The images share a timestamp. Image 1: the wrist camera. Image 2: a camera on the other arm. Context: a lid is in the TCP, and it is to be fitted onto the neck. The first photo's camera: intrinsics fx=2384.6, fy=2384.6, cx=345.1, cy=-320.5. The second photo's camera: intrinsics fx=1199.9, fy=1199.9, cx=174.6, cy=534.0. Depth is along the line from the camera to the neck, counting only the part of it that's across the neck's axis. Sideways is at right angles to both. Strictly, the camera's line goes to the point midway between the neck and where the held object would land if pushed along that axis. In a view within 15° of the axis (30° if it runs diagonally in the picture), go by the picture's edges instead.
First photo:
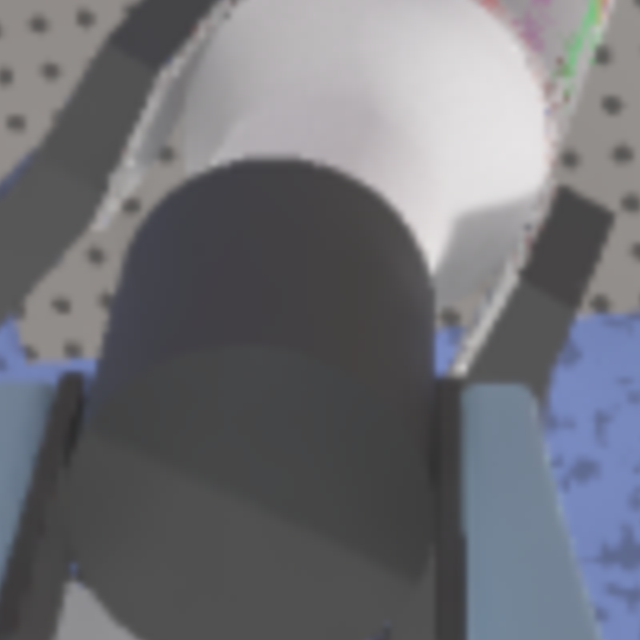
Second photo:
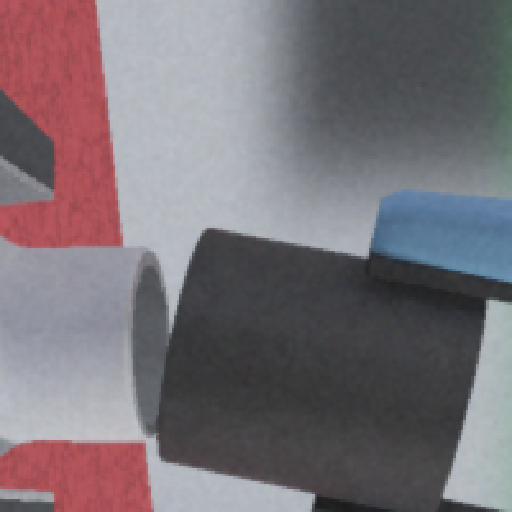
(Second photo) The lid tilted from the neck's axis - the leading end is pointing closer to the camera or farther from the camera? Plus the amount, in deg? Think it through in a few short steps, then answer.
If it were straight, the lid would be seen about 79° from end-on
It's seen about 83° from end-on
Its back end leans 83 - 79 = 4° farther from the camera, so its leading end points closer to the camera
Answer: 4° closer

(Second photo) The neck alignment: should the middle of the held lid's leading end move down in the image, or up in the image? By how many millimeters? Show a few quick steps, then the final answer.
Leading end at (184, 346), neck at (151, 345)
Gap along the axis ≈ 3.4 mm
Pushed straight on, it lands at (151, 346)
Its miss has a component of 0.8 px down in the image
Scale that way ≈ 10.19 px/mm
Offset = 0.8 / 10.19 = 0.1 mm
Answer: 0.1 mm up

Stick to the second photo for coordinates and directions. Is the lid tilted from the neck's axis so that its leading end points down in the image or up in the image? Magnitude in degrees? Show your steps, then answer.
Leading end at (184, 346)
20 mm back along its center line: (384, 386)
If it were straight, that would be at (390, 346)
The difference has a component of 41.0 px down in the image
At about 10.49 px/mm, that's 41.0 / 10.49 = 3.9 mm
Its back end leans asin(3.9 / 20) = 11° that way, so its leading end points up in the image
Answer: 11° up
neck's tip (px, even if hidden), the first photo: (286, 280)
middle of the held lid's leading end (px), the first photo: (276, 300)
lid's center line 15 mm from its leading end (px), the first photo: (262, 411)
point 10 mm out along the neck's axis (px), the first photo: (249, 348)
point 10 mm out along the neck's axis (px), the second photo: (251, 345)
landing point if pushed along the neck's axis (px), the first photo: (288, 278)
